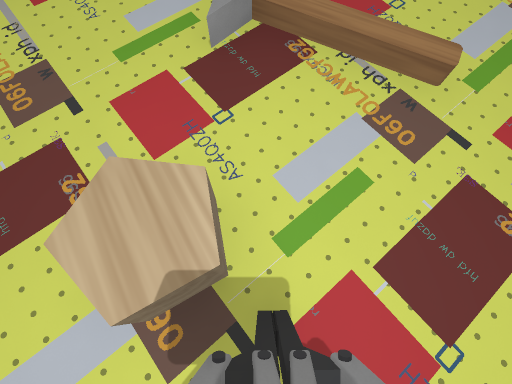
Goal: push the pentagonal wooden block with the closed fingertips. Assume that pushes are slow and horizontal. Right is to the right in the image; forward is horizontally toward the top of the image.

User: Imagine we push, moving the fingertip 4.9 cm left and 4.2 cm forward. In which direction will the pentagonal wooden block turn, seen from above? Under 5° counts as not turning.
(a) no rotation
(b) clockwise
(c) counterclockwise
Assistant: c

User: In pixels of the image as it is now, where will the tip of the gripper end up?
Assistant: (179, 235)
